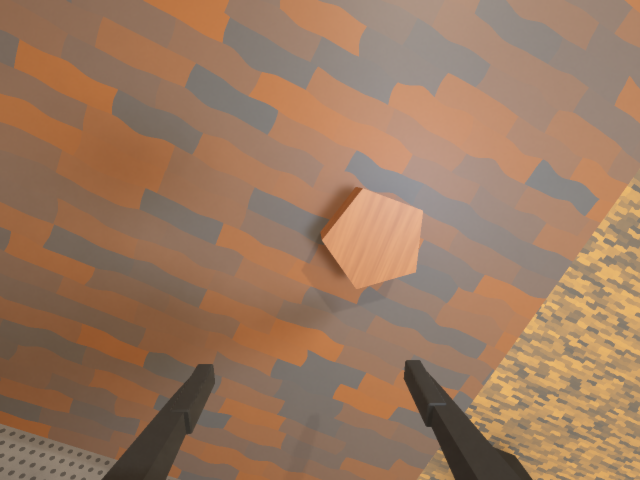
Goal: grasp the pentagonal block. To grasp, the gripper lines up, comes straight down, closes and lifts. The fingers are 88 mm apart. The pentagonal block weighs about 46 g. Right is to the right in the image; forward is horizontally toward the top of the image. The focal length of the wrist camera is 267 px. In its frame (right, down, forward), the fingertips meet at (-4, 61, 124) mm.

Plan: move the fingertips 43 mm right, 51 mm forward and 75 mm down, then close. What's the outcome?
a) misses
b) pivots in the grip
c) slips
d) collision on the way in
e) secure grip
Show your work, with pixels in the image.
Open fingertips: (308, 230) and (432, 230)
Their height above the table: 10 mm
Way in: clear.
The fingers overlap it by 16 mm from their tips.
Width at the pads: 62 mm
Once gripped, the pads press on it head-on.
Weight: about 46 g
Center of mass: (371, 236), 5 mm horizontally from the middle of where it's gripped
The pads can hold that.
Answer: e
